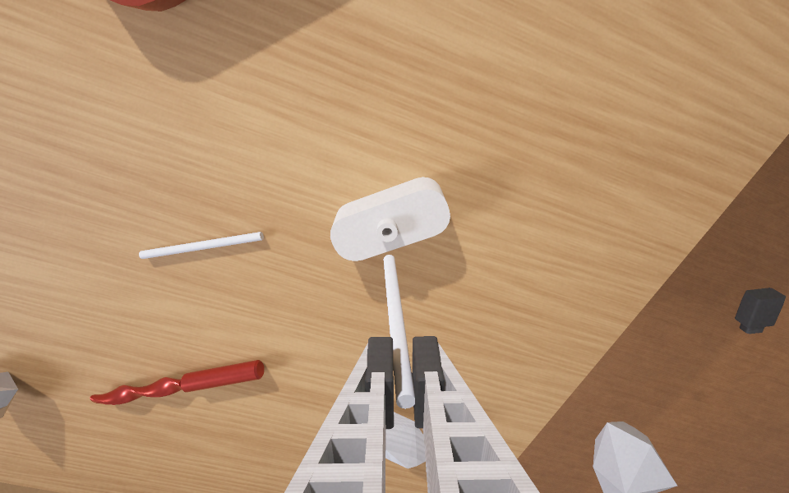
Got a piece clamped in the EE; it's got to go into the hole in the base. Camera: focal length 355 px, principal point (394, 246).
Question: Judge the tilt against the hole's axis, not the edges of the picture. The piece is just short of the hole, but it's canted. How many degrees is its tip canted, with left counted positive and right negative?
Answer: +3.4°
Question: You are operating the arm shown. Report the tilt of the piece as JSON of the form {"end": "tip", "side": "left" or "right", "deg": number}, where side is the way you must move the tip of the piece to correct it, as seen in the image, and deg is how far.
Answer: {"end": "tip", "side": "right", "deg": 3.4}
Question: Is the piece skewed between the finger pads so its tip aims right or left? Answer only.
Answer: Left
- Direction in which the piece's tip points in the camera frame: [-0.07, -0.44, 0.89]
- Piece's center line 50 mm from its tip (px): (398, 342)
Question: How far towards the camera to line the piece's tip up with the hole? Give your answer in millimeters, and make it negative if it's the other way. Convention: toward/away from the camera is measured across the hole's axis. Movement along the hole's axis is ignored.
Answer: 0.5
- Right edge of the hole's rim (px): (392, 232)
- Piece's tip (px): (389, 259)
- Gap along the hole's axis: 25.8 mm
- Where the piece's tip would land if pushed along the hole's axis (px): (389, 233)
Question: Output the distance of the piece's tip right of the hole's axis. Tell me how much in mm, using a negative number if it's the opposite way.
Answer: 1.0
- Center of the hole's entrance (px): (387, 232)
